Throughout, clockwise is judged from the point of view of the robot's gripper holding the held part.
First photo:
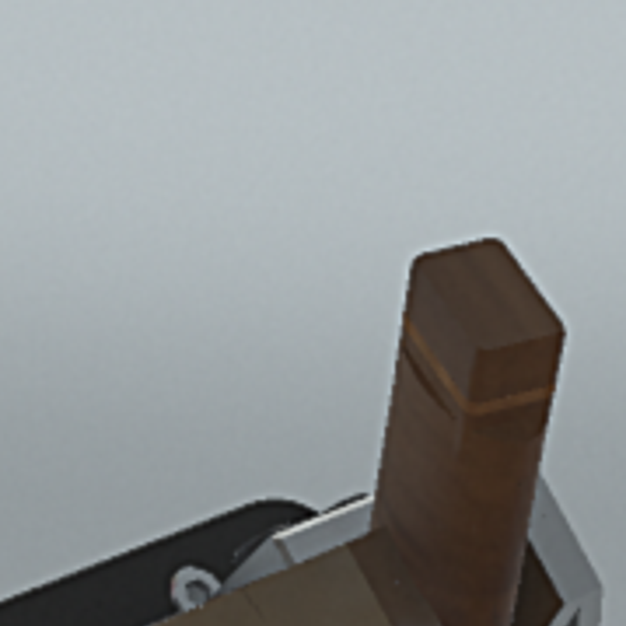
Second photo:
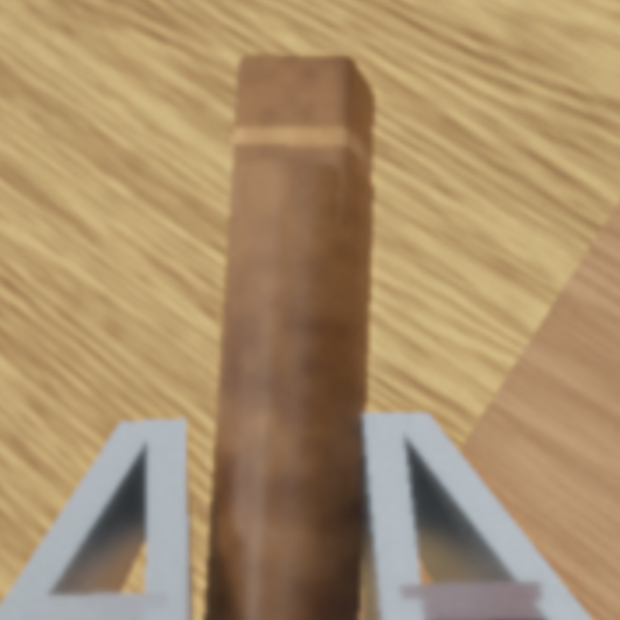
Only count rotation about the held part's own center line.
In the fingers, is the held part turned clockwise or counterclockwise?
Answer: counterclockwise
